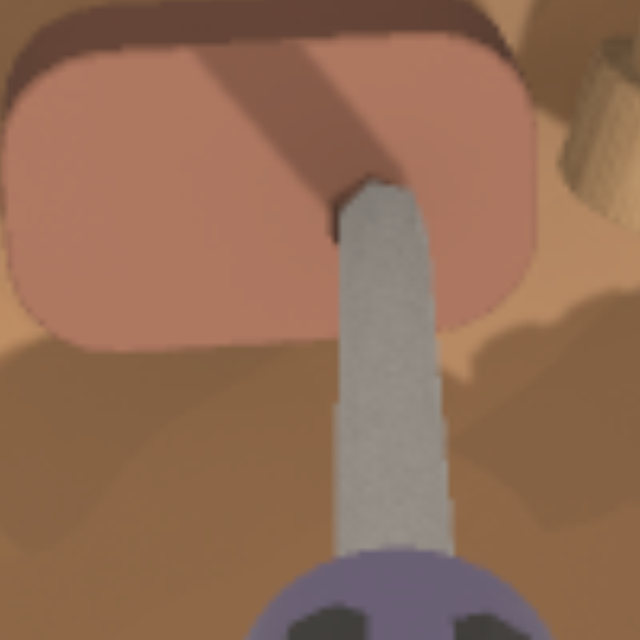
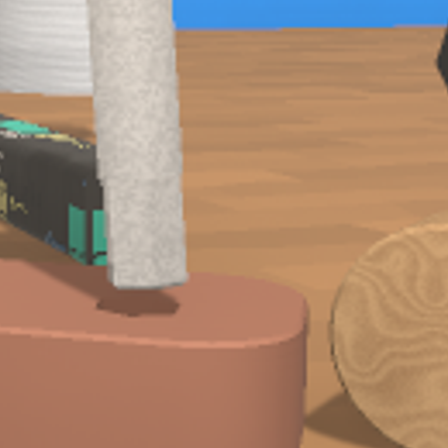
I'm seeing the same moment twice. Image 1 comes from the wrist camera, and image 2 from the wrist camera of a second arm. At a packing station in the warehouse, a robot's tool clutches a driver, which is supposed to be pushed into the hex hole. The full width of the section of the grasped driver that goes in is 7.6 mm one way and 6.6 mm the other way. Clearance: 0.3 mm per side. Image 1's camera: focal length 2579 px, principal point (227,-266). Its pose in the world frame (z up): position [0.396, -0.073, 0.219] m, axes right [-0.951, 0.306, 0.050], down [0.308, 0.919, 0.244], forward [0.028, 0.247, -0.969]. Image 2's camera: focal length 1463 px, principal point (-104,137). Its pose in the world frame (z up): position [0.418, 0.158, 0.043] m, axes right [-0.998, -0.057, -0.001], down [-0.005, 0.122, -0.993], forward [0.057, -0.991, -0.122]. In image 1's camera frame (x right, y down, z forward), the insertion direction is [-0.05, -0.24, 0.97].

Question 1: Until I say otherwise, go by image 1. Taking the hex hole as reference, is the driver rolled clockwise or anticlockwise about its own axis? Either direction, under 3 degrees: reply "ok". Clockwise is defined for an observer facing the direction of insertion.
Anticlockwise

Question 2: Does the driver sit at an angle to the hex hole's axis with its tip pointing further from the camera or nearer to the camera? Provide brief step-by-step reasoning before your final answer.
If it were straight, the driver would be seen about 26° from end-on
It's seen about 22° from end-on
Its rear end leans 26 - 22 = 4° nearer to the camera, so its tip points further from the camera
Final answer: Further

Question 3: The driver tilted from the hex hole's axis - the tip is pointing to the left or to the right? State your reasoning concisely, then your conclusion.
Tip at (383,219)
50 mm back along its center line: (393,498)
If it were straight, that would be at (463,533)
The difference has a component of 59.7 px to the left
At about 14.75 px/mm, that's 59.7 / 14.75 = 4.0 mm
Its rear end leans asin(4.0 / 50) = 5° that way, so its tip points to the right
Final answer: Right
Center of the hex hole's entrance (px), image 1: (372,218)
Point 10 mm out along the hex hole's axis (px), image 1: (384,268)
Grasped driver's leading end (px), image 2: (147,285)
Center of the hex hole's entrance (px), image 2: (137,306)
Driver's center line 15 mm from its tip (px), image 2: (137,121)
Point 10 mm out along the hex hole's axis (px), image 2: (139,198)
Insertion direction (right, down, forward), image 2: [0.00, 0.99, 0.12]
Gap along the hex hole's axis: 1.9 mm
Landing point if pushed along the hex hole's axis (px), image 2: (147,305)
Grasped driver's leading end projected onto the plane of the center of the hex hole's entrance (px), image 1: (381,210)
